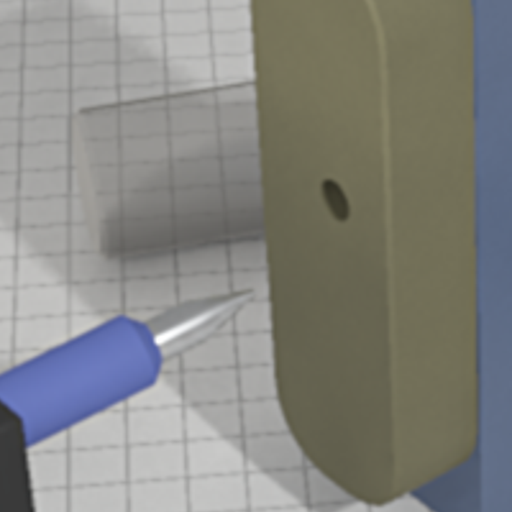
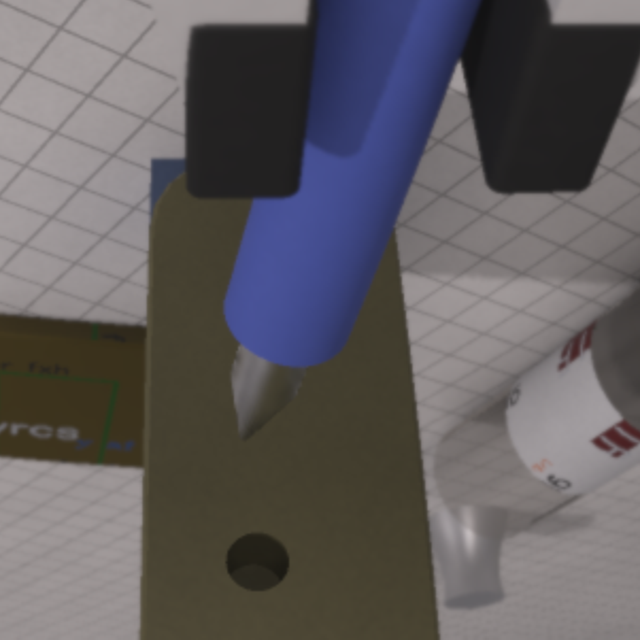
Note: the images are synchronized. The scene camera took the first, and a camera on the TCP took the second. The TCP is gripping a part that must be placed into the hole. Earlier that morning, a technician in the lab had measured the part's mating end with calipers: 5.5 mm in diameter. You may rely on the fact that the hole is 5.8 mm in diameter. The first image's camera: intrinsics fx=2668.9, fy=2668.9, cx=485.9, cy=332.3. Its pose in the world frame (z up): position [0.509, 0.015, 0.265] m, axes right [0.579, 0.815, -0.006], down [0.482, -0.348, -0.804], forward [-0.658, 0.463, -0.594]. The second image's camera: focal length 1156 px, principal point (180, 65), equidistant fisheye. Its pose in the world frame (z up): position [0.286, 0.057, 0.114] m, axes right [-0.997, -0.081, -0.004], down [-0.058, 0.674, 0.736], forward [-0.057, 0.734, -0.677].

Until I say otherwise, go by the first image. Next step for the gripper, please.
Swing the part's rear end 13.5° toward the viewer, pivoting on its tip. Shift the part 6.0 mm toward the top of the picture and 3.0 mm toward the viewer. Then slide it straight in.
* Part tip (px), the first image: (254, 291)
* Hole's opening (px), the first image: (335, 200)
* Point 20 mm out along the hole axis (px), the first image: (205, 260)
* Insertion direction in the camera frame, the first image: [0.76, -0.39, 0.52]
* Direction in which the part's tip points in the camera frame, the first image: [0.84, -0.44, 0.31]
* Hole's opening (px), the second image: (257, 561)
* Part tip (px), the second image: (244, 436)
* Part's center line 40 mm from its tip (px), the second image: (373, 60)
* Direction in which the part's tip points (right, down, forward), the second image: [-0.16, 0.78, 0.61]
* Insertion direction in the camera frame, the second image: [0.01, 0.68, 0.74]
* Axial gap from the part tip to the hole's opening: 14.2 mm
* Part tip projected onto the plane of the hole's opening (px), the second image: (239, 497)
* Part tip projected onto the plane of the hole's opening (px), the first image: (344, 248)
